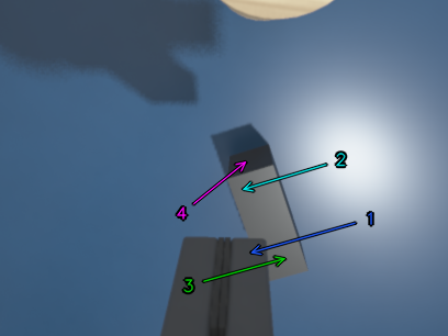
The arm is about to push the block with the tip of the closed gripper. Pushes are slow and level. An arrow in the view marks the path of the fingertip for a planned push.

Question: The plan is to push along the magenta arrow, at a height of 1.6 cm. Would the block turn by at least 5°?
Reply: Yes
